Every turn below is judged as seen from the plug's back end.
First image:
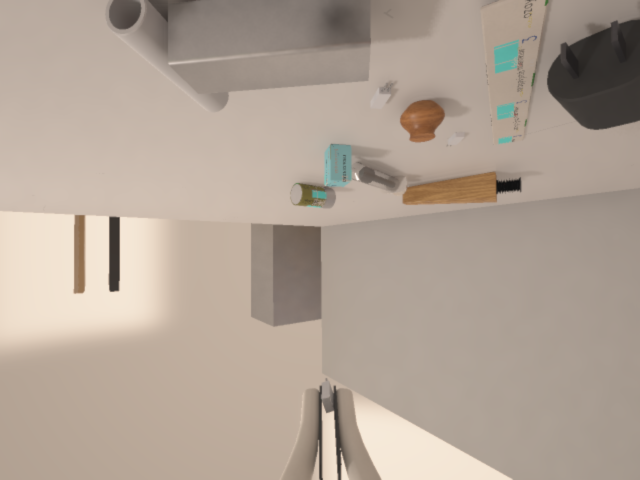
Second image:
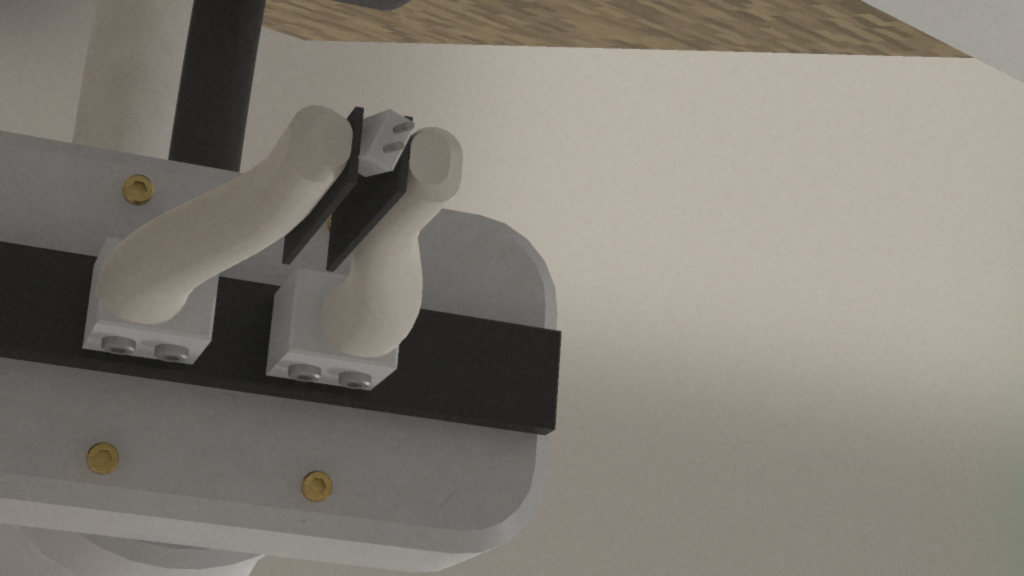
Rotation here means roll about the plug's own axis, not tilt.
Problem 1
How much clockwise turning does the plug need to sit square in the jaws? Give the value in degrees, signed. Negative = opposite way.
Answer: 18.4
